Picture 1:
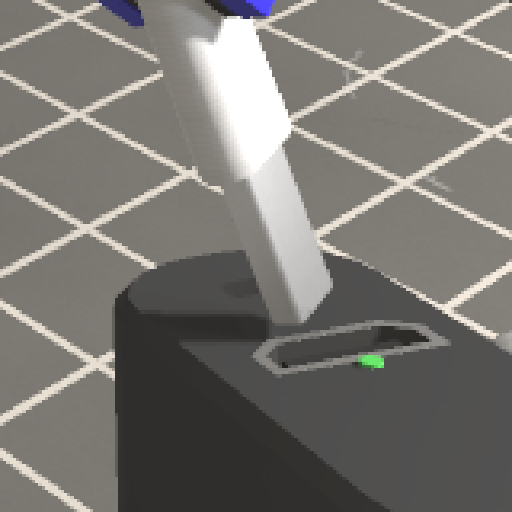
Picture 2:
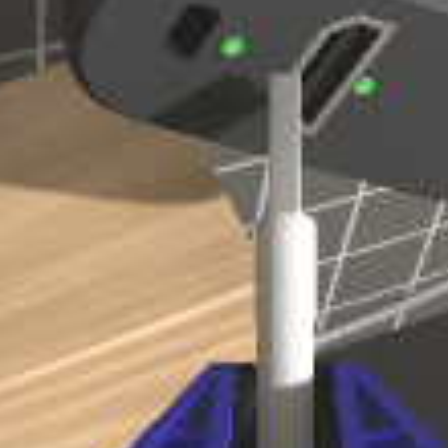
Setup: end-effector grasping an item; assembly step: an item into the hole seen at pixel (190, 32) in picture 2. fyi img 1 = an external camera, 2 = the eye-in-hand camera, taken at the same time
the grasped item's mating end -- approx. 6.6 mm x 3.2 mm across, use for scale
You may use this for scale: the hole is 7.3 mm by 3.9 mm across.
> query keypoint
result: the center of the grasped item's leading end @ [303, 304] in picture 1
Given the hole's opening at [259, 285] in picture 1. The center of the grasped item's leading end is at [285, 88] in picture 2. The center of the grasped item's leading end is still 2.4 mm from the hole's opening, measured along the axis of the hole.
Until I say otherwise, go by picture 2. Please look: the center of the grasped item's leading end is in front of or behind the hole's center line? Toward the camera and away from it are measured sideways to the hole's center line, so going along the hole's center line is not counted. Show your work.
Picture 2: tip at [285, 88], hole at [190, 32]
Picture 1: tip at [303, 304], hole at [259, 285]
Let g be the gap along the axis, d the offset away from picture 2's camera, and s the offset to the right in picture 2
s ≈ 7.9 mm
In picture 2 it looks 7.5 mm out along the axis: 0.68 g + 0.73 d - 0.03 s = 7.5
In picture 1 it looks -1.7 mm out along the axis: 0.93 g - 0.33 d - 0.15 s = -1.7
Solving: g = 2.4 mm, d = 8.4 mm
Final answer: Behind
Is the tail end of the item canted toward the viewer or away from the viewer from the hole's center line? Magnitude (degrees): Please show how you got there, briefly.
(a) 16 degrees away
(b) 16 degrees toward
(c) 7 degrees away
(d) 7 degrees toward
If it were straight, the item would be seen about 46° from end-on
It's seen about 62° from end-on
Its tail end leans 62 - 46 = 16° away from the viewer, so its tip points toward the viewer
Final answer: a
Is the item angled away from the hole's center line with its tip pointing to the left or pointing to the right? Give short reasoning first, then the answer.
Tip at [285, 88]
30 mm back along its center line: [285, 372]
If it were straight, that would be at [348, 324]
The difference has a component of 73.0 px to the left
At about 11.19 px/mm, that's 73.0 / 11.19 = 6.5 mm
Its tail end leans asin(6.5 / 30) = 13° that way, so its tip points to the right
Final answer: Right
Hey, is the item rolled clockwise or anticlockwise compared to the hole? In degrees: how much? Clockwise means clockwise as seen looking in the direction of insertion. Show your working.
Across its tip, its midline runs from [269, 88] to [301, 88]
Matched to the hole, that would run from [271, 84] to [298, 92]
So it's rolled about 32° anticlockwise
Final answer: Anticlockwise, 32 degrees
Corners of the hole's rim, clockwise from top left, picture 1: [214, 284], [284, 272], [303, 286], [233, 298]
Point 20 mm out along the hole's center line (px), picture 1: [258, 82]
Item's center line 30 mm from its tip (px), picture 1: [193, 11]
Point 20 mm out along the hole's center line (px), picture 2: [221, 182]
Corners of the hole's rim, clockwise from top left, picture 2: [190, 0], [225, 11], [190, 62], [155, 52]
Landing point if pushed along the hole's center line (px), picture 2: [280, 72]
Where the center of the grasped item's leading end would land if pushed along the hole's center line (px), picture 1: [303, 329]
